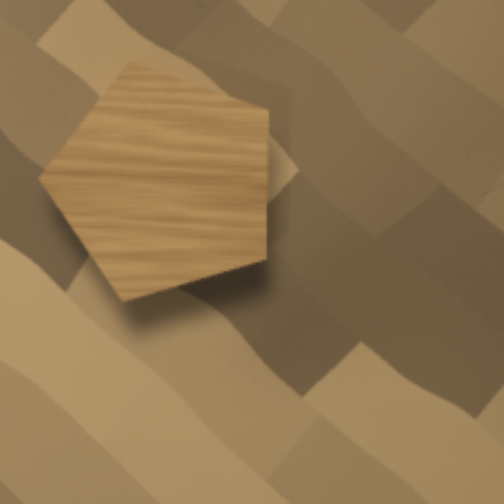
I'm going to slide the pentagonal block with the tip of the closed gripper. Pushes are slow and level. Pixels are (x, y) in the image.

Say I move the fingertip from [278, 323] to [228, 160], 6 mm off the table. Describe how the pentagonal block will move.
It slides, and turns counterclockwise by about 40° (seen from above).
